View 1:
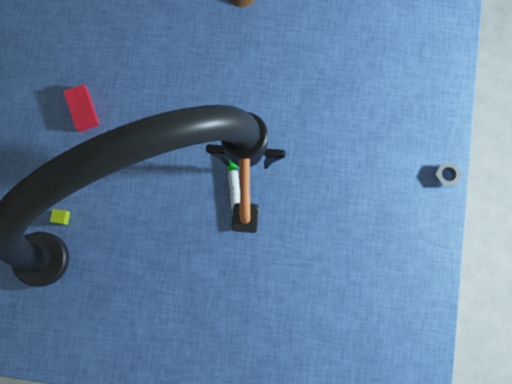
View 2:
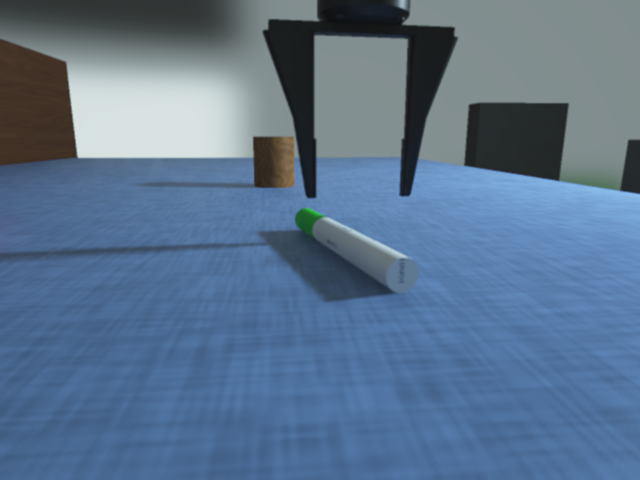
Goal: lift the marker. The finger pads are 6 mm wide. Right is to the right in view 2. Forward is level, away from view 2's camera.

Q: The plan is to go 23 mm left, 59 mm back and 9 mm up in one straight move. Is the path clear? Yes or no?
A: Yes
